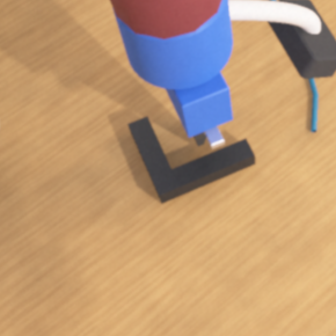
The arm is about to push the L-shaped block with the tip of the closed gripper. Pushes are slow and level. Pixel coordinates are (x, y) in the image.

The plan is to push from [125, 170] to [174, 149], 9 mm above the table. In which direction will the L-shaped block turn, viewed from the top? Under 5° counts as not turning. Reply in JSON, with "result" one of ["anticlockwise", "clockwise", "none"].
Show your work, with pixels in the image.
In the image, it goes mostly right.
The center of mass is at [182, 162].
The push's line passes above the center of mass.
Pushing right, above the center of mass, turns it clockwise.
Answer: {"result": "clockwise"}
